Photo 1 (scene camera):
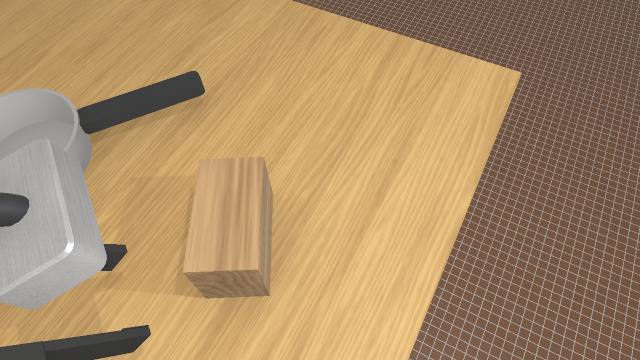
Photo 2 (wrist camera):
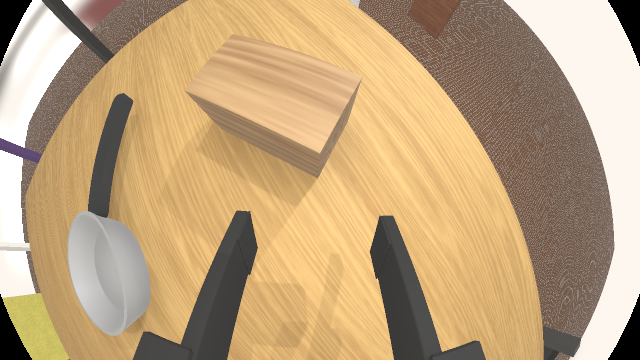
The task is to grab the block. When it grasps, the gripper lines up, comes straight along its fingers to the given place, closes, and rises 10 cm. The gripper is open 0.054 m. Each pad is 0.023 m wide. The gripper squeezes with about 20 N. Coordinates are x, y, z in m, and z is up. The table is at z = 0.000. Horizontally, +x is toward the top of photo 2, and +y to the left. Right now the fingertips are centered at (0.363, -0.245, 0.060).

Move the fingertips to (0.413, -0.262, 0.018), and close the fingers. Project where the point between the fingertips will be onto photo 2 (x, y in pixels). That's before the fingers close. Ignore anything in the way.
(339, 152)

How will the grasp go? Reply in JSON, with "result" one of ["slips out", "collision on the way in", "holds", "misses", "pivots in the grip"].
{"result": "collision on the way in"}
